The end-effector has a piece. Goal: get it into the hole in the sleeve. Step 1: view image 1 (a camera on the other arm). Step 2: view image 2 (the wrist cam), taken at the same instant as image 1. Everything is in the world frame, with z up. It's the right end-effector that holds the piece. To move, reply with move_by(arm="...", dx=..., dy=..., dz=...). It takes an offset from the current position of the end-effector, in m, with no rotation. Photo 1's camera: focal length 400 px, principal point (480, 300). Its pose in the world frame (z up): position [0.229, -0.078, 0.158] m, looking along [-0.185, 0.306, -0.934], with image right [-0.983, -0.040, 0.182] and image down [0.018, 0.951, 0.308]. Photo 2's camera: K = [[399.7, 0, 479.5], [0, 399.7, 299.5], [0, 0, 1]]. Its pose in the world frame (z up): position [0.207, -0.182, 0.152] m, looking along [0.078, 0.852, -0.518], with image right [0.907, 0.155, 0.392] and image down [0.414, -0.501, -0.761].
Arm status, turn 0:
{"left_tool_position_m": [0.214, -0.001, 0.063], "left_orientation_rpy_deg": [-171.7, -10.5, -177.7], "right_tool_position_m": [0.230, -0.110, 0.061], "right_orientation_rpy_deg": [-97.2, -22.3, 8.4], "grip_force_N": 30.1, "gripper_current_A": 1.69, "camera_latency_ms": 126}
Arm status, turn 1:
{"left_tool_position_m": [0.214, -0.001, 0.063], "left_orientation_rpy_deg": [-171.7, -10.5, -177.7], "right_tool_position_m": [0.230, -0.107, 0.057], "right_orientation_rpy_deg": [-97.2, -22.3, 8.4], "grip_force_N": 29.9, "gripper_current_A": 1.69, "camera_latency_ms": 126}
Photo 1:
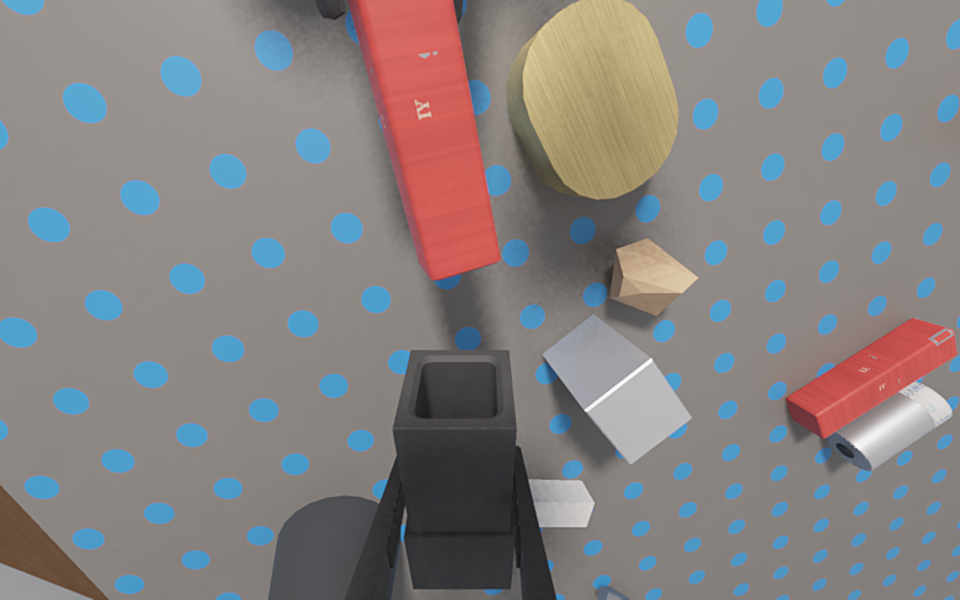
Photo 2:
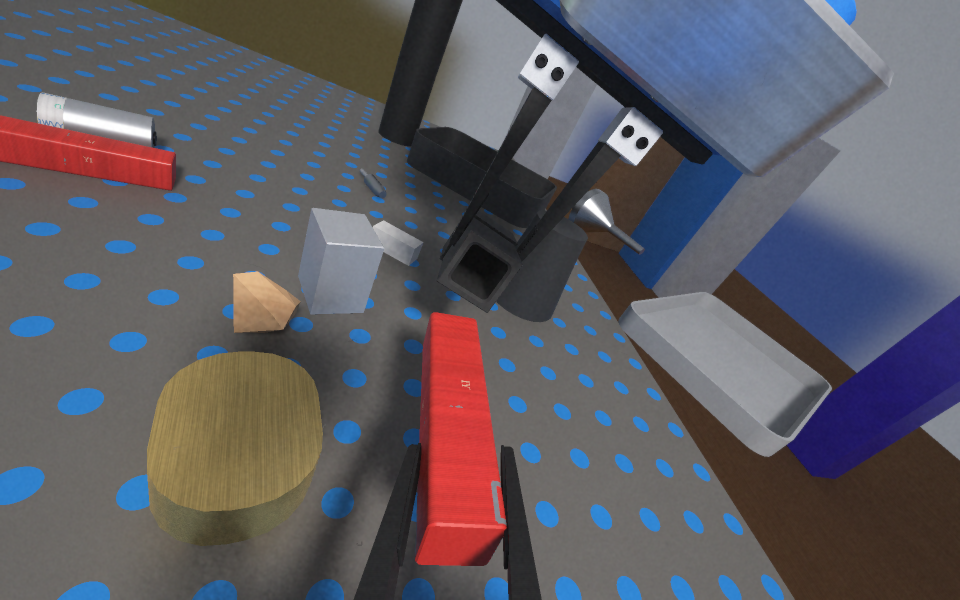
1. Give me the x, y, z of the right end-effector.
[0.230, -0.107, 0.057]

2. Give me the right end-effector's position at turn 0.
[0.230, -0.110, 0.061]
